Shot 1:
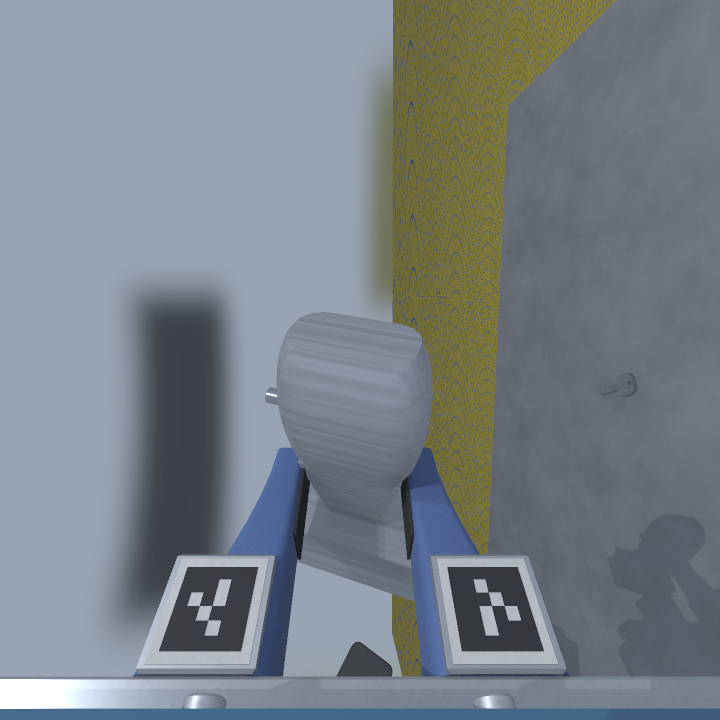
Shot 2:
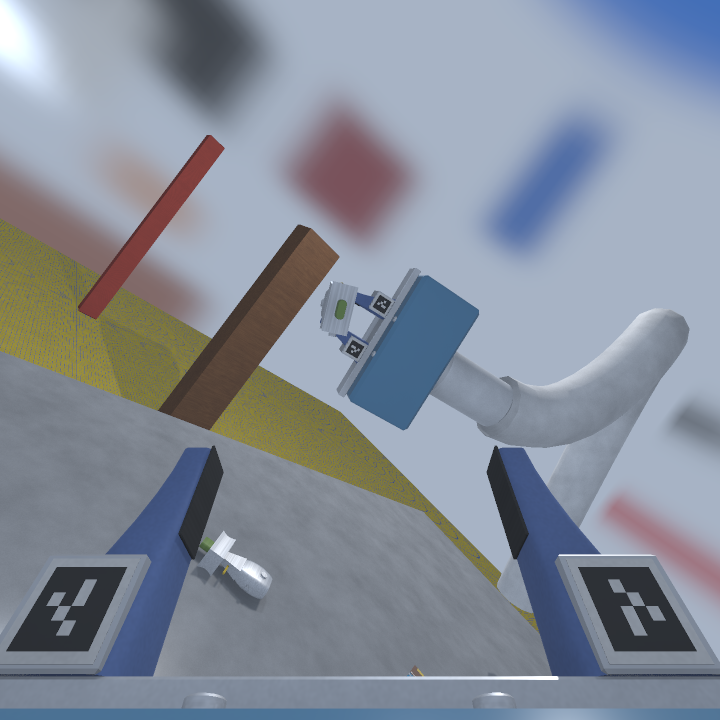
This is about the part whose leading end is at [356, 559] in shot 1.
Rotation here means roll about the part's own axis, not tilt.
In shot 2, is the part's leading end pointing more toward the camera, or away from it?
Toward

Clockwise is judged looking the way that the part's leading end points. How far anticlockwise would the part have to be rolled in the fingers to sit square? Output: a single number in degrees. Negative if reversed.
18

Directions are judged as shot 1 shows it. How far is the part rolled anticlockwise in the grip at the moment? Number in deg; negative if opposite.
-18

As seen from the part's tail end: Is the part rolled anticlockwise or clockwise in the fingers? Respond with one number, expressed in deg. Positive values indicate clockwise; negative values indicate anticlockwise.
18
